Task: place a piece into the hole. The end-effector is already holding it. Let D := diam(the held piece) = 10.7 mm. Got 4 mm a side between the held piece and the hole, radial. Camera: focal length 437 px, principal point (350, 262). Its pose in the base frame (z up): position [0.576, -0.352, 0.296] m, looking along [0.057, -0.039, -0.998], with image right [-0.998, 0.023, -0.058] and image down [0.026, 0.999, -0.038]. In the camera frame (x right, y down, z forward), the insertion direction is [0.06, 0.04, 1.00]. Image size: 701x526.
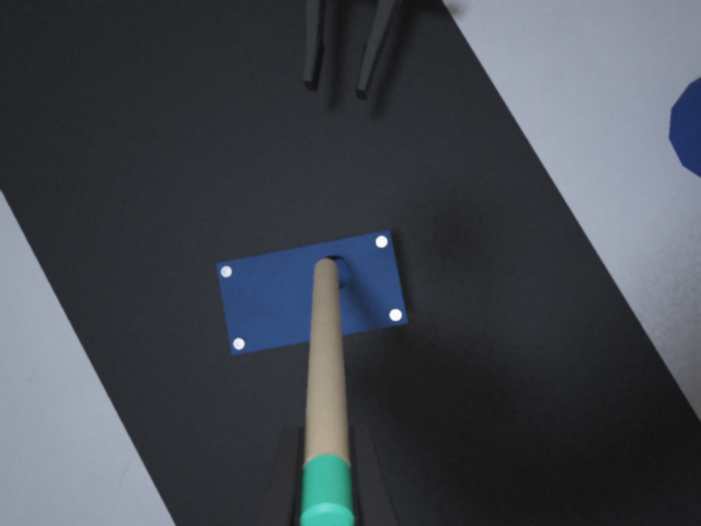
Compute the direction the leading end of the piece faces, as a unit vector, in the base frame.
[0.10, -0.43, -0.90]

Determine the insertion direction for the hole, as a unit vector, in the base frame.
[0.00, 0.00, -1.00]

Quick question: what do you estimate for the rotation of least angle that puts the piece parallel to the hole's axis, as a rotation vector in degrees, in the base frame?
[26, 6, 0]

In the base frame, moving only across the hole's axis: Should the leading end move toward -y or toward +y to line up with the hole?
+y

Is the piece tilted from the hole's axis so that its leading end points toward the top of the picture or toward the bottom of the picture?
Up

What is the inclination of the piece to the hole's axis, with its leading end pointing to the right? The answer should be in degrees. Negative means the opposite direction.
-6

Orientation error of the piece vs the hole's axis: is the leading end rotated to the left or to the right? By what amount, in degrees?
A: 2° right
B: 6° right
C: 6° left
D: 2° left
C

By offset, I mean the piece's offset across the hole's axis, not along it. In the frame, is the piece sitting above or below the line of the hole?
Above

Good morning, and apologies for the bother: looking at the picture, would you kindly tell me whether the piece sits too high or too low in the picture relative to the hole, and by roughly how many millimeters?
Too high, by 7 mm
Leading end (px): (326, 257)
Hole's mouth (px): (333, 272)
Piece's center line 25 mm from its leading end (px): (326, 279)
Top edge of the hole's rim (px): (333, 255)
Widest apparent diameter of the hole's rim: 36 px
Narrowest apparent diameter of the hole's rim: 35 px
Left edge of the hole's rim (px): (315, 272)
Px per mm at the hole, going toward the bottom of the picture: 1.9
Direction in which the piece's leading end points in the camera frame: [-0.05, -0.39, 0.92]

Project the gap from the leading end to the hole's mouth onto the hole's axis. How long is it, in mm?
Unclear from nearly end-on: roughly 5 to 29 mm. A side view would help.
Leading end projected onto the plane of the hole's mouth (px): (329, 258)
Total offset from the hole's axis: 8 mm
